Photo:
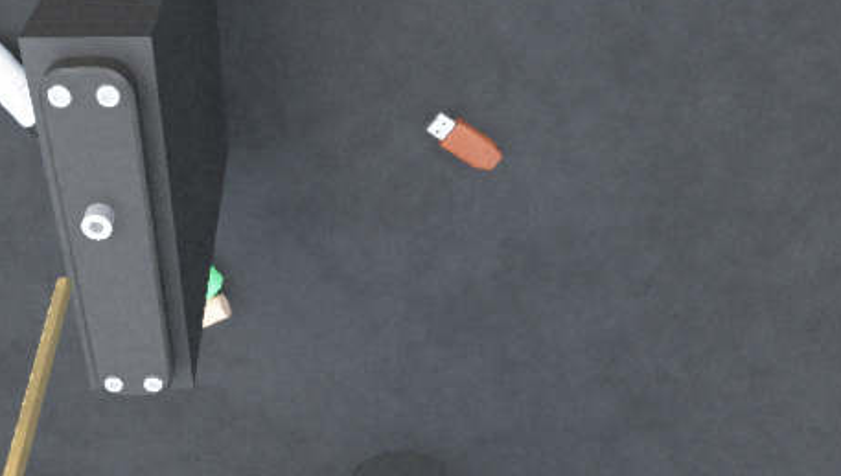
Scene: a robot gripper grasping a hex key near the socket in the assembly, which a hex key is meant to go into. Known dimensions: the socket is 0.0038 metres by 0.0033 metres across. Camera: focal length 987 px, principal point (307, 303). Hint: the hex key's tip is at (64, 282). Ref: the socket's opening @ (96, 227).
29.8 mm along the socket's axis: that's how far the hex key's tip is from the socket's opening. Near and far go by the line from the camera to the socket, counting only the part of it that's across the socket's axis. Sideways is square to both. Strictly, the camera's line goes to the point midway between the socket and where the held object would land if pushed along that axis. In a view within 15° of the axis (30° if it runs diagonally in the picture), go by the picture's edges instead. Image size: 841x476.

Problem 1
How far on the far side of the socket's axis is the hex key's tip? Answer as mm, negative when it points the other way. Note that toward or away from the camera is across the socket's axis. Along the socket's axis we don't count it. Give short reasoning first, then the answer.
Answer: Leading end at (64, 282), socket at (96, 227)
Gap along the axis ≈ 29.8 mm
Pushed straight in, it lands at (92, 198)
Its miss has a component of 26.2 px toward the camera
Scale that way ≈ 3.73 px/mm
Offset = 26.2 / 3.73 = 7.0 mm
=> -7.0
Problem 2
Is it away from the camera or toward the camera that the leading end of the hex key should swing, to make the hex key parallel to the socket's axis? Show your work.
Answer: Leading end at (64, 282)
30 mm back along its center line: (36, 387)
If it were straight, that would be at (28, 390)
The difference has a component of 4.7 px toward the camera
At about 4.19 px/mm, that's 4.7 / 4.19 = 1.1 mm
Its rear end leans asin(1.1 / 30) = 2° that way, so its leading end points away from the camera
=> Toward
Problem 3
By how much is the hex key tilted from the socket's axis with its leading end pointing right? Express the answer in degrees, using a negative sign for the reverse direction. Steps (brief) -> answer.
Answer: Leading end at (64, 282)
30 mm back along its center line: (36, 387)
If it were straight, that would be at (28, 390)
The difference has a component of 6.8 px right
At about 6.12 px/mm, that's 6.8 / 6.12 = 1.1 mm
Its rear end leans asin(1.1 / 30) = 2° that way, so its leading end points left
=> -2
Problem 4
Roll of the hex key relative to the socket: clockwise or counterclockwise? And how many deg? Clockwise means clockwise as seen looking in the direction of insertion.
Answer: Unclear from this view: probably between 9 degrees clockwise and 29 degrees counterclockwise. A closer look or another angle would help.
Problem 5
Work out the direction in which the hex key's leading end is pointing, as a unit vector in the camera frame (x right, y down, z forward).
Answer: [-0.04, -0.61, 0.79]
